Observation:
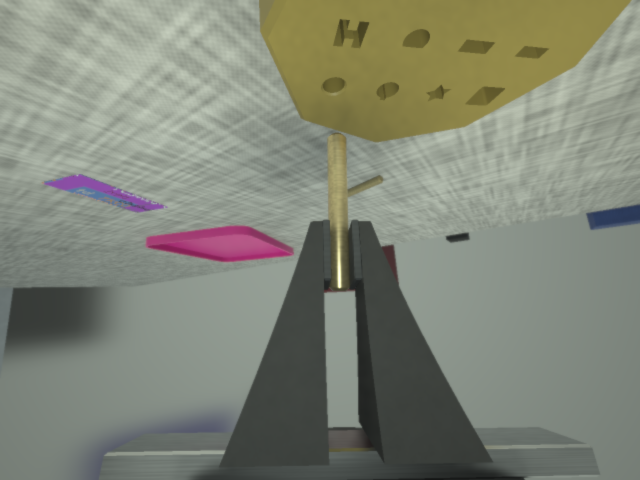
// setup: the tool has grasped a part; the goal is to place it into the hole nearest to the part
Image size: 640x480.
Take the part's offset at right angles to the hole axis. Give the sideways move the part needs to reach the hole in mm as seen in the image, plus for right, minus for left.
+0.6 mm
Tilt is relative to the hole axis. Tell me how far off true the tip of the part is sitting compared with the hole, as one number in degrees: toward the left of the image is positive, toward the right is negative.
-4°
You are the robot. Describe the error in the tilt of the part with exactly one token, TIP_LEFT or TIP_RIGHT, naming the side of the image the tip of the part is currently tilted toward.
TIP_RIGHT
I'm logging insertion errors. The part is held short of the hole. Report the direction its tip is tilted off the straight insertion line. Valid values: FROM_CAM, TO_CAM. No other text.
TO_CAM
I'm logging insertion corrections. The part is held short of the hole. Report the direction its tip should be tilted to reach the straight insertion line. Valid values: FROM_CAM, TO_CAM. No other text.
FROM_CAM
